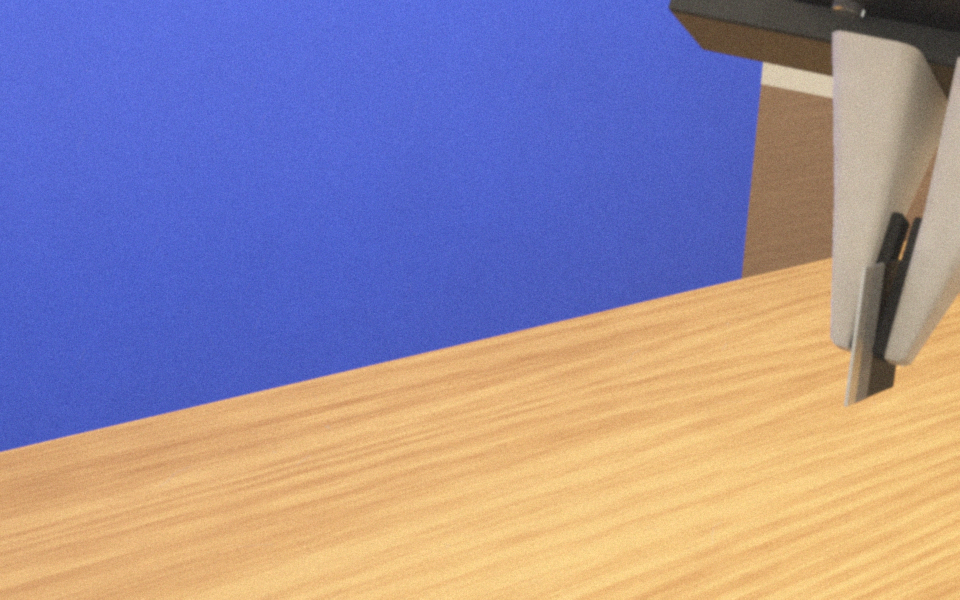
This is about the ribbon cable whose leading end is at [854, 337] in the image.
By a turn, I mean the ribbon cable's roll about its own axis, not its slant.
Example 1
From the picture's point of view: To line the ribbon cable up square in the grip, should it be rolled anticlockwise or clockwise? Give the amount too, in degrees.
Clockwise, 5°

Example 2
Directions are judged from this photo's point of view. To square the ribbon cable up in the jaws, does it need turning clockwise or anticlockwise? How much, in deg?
Clockwise, 5°

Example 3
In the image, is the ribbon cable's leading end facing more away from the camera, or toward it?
Toward

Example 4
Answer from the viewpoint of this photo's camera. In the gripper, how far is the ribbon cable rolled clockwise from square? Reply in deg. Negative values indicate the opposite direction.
-5
